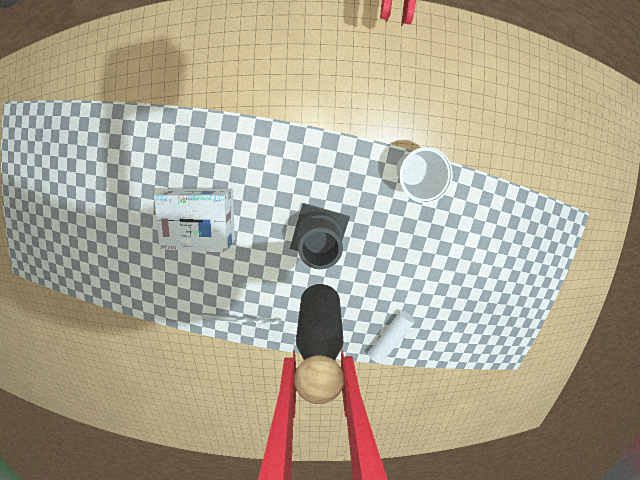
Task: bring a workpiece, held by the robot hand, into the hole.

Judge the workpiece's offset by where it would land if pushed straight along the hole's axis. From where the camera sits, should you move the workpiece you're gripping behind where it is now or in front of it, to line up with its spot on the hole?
In front
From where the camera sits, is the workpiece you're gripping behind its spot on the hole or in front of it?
Behind
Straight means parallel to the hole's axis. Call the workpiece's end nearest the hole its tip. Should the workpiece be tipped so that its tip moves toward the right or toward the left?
Its tip should move toward the left.
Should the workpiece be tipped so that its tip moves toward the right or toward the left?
Its tip should move toward the left.
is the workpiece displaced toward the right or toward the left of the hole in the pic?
toward the left
